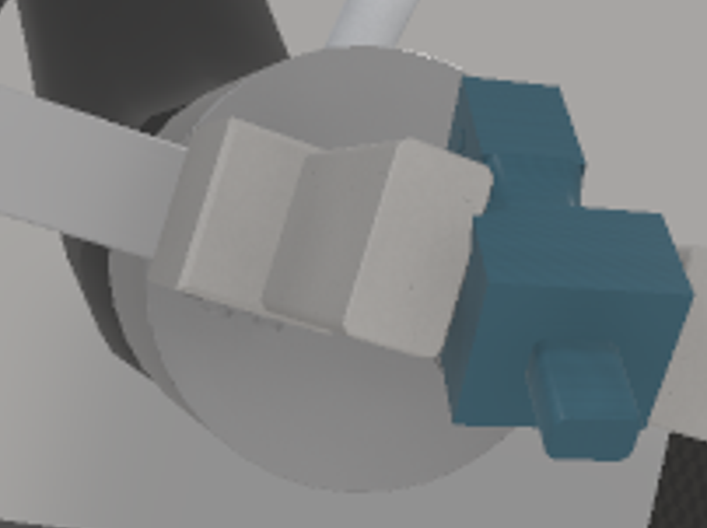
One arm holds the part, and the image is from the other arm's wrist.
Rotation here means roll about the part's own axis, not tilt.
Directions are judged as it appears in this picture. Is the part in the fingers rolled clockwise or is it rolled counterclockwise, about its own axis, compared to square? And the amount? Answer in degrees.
16° counterclockwise
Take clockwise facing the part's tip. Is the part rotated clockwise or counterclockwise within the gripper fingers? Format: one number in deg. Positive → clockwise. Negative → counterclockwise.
-16
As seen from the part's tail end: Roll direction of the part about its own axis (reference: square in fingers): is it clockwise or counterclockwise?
Clockwise
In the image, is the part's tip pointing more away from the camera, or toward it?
Toward
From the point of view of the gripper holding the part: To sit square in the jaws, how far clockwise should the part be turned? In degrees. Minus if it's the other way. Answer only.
-16
